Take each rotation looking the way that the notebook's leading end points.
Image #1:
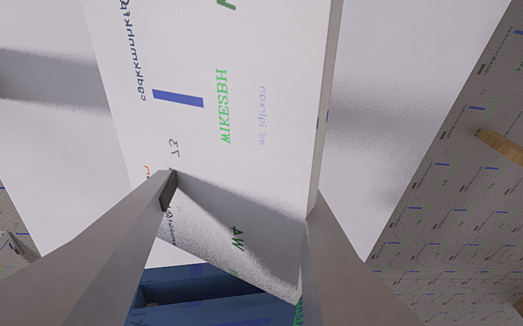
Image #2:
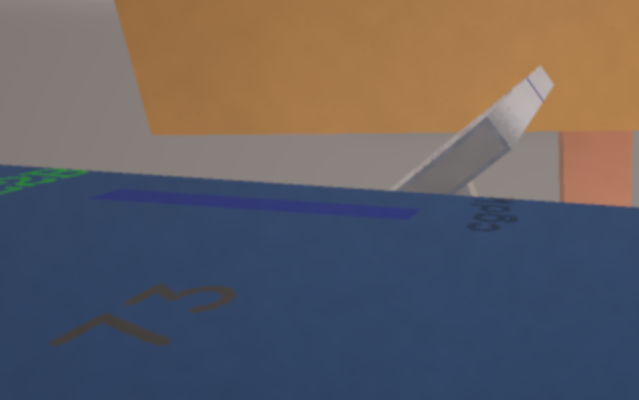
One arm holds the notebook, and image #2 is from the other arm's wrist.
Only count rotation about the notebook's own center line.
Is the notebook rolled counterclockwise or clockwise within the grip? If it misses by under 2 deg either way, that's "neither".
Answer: clockwise
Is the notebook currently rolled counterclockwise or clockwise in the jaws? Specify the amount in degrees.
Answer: clockwise, 28.5 deg
